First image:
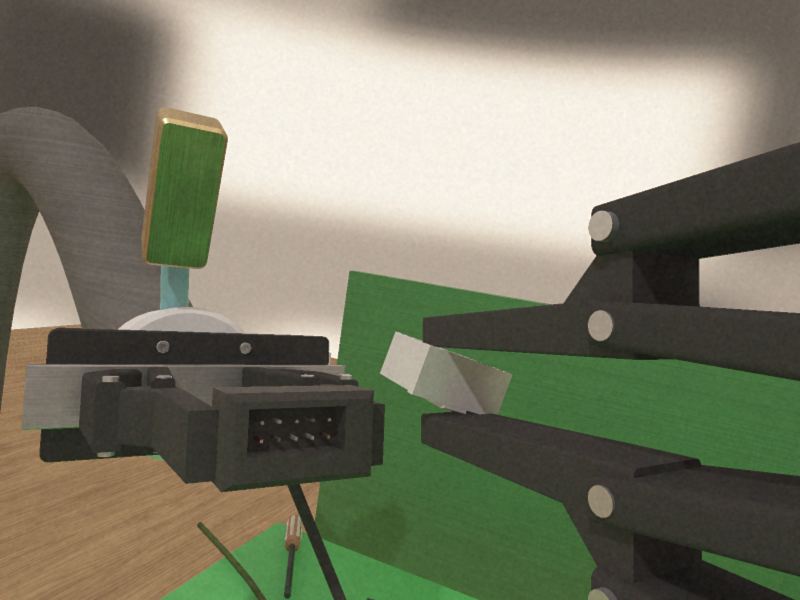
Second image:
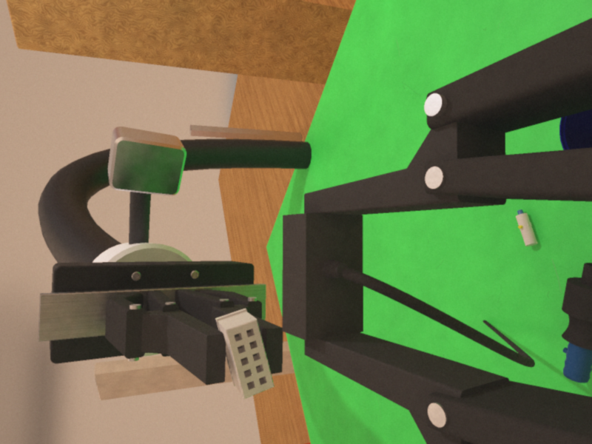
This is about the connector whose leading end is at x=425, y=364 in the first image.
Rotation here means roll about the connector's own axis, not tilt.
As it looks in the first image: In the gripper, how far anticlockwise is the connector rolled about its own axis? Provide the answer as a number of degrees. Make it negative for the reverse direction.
-16
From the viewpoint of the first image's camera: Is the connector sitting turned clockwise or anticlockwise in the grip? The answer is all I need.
Clockwise
